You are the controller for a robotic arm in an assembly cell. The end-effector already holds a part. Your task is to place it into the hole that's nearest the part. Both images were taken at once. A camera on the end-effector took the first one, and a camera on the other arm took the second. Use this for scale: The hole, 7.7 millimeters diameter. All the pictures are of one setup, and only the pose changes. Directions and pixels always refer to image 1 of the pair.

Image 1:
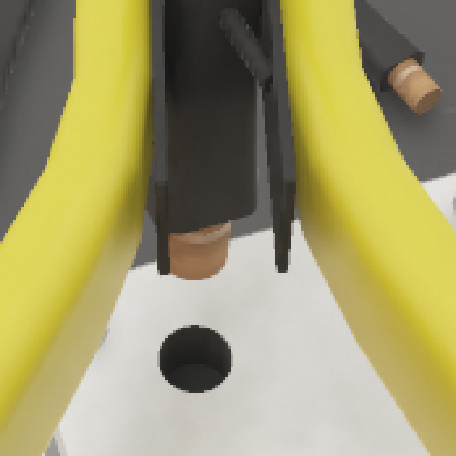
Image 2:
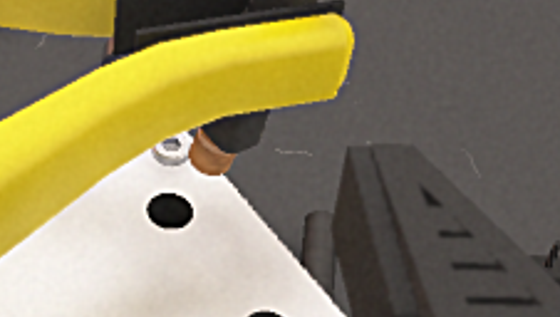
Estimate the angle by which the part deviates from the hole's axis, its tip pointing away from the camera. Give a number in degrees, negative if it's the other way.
-11

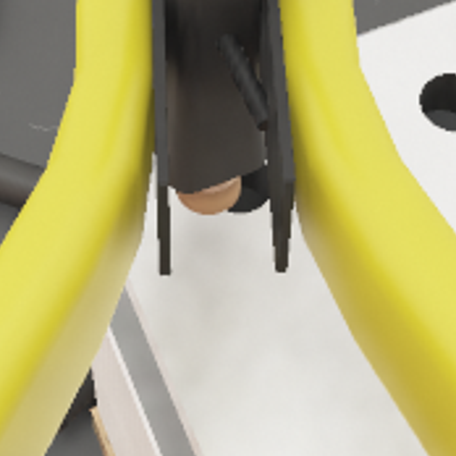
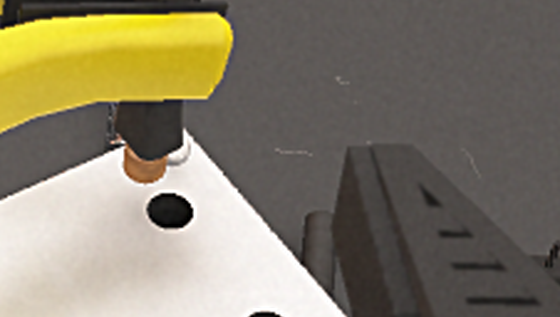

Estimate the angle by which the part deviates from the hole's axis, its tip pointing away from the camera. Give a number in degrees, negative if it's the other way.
0

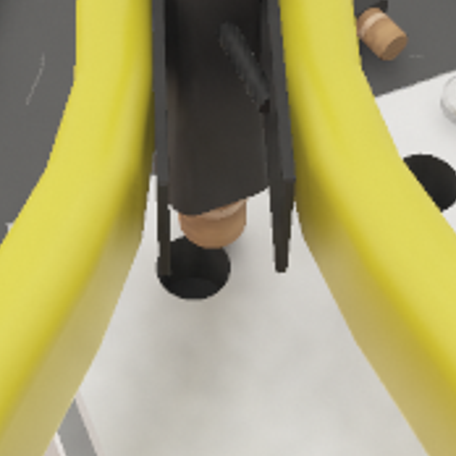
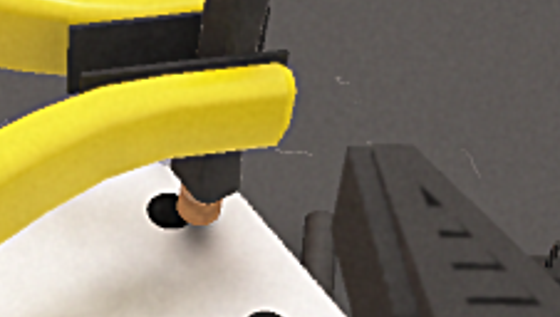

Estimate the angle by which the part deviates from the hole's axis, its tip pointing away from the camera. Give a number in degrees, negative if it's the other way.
-1

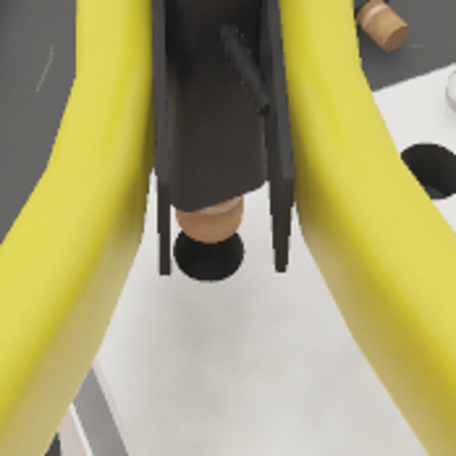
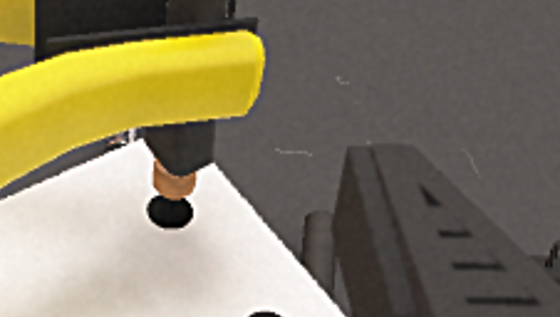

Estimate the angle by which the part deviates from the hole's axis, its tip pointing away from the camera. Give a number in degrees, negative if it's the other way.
0

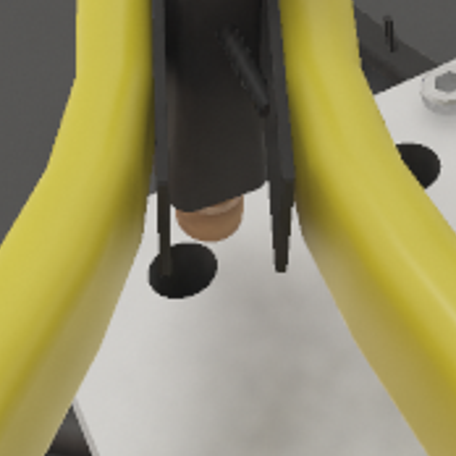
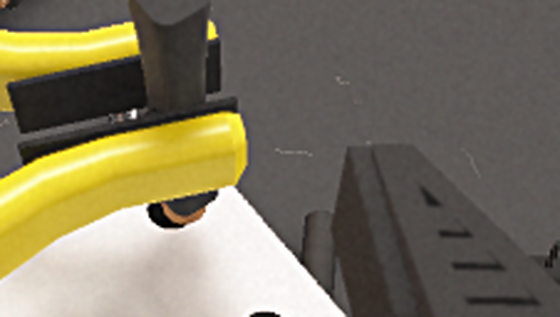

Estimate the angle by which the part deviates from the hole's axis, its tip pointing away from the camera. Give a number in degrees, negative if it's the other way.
13
